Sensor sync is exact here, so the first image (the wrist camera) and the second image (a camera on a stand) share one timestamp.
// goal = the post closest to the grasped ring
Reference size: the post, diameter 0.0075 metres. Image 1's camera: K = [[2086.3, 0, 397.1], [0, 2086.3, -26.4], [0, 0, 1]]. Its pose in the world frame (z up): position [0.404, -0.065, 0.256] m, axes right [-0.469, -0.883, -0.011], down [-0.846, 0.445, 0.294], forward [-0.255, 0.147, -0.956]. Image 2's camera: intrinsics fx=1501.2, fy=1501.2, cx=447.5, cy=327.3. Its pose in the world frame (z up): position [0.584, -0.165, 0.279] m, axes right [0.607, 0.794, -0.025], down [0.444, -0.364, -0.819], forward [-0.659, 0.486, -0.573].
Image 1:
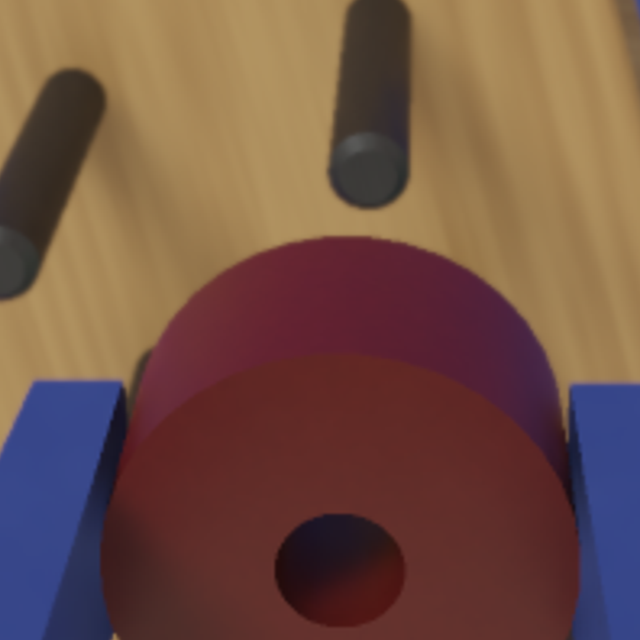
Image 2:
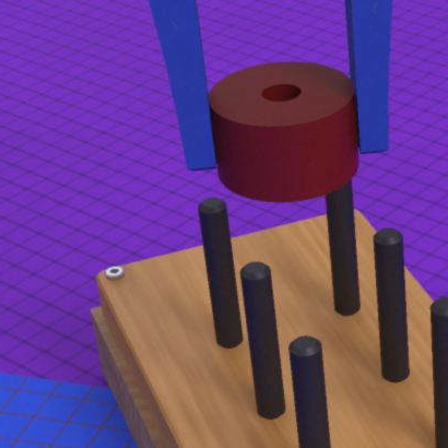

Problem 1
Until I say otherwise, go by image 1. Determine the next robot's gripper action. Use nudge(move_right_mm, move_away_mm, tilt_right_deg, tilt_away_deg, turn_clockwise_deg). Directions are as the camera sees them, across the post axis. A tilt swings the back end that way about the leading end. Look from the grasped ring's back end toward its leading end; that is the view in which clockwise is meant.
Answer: nudge(0.2, -0.1, 0, 0, 0)
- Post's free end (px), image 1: [368, 177]
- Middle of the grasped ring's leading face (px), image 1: [349, 429]
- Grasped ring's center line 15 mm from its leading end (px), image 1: [341, 550]
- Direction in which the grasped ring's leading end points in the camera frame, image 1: [0.01, -0.29, 0.96]
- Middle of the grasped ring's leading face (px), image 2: [288, 167]
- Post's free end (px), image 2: [304, 342]
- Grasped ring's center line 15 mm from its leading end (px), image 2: [282, 102]
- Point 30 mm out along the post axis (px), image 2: [293, 228]
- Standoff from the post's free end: 45 mm
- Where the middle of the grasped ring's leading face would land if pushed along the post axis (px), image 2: [305, 341]
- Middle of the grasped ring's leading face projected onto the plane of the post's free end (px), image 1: [366, 178]
